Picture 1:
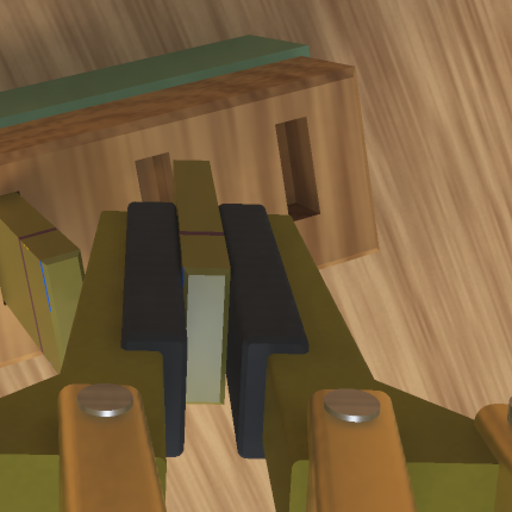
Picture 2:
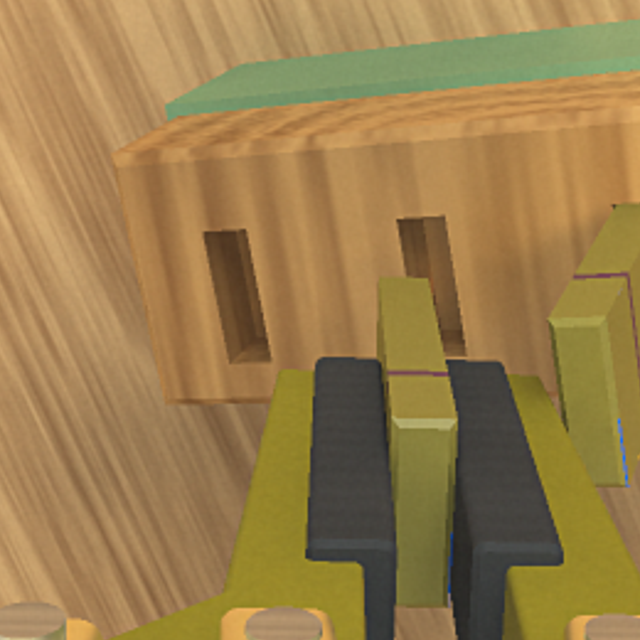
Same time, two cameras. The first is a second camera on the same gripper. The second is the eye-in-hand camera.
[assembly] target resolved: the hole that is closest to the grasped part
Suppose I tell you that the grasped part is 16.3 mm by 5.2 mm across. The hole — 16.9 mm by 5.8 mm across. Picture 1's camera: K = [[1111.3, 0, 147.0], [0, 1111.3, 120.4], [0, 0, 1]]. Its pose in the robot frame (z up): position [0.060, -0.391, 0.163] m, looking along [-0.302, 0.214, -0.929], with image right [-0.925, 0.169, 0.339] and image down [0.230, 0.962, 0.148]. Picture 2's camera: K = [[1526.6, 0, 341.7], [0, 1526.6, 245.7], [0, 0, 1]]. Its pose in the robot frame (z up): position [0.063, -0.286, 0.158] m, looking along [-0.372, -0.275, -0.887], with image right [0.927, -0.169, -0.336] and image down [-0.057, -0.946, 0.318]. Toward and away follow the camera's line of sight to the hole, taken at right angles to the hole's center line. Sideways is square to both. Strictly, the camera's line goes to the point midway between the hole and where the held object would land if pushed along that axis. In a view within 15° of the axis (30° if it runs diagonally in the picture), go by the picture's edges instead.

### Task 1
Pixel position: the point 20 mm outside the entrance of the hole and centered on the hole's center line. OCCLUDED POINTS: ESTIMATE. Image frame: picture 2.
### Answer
(376, 355)
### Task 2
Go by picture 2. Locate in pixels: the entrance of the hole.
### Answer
(432, 288)
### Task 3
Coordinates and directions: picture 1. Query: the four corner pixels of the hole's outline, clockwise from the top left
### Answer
(134, 160), (168, 151), (186, 252), (152, 262)
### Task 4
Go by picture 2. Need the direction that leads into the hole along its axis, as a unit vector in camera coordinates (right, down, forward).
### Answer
[0.34, -0.32, 0.89]
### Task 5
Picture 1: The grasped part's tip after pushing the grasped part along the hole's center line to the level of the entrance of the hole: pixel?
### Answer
(158, 194)
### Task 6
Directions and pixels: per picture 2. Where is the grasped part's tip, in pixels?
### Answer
(400, 349)
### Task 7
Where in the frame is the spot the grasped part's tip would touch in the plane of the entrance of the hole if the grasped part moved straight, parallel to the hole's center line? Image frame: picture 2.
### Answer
(434, 306)
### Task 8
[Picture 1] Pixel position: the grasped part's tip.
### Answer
(189, 212)
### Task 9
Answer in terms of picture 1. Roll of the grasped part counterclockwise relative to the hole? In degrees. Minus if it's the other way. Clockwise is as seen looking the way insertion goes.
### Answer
-11
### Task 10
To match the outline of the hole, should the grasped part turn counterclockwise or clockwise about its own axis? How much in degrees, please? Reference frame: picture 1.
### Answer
Counterclockwise, 11 degrees
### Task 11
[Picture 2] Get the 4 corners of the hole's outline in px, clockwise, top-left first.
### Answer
(396, 218), (445, 215), (467, 356), (419, 358)
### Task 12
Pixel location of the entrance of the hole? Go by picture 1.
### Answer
(160, 207)
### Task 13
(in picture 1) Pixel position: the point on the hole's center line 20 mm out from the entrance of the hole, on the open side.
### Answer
(210, 238)
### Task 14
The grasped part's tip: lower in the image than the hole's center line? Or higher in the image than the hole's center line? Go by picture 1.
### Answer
Higher
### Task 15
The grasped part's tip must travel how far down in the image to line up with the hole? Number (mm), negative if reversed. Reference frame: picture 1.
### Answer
1.6
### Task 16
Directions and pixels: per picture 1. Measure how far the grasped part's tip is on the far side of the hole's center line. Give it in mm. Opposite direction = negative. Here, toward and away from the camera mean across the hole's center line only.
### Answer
-1.5
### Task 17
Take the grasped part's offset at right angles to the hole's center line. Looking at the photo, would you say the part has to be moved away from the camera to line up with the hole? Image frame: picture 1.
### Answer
Yes
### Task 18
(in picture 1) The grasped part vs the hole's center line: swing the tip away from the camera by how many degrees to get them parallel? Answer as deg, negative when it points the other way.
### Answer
-14
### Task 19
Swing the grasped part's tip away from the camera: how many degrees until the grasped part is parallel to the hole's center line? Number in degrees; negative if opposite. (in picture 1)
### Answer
-14
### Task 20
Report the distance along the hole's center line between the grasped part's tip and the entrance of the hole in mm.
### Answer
12.9 mm
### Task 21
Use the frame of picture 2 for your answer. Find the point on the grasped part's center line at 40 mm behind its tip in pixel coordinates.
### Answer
(419, 504)
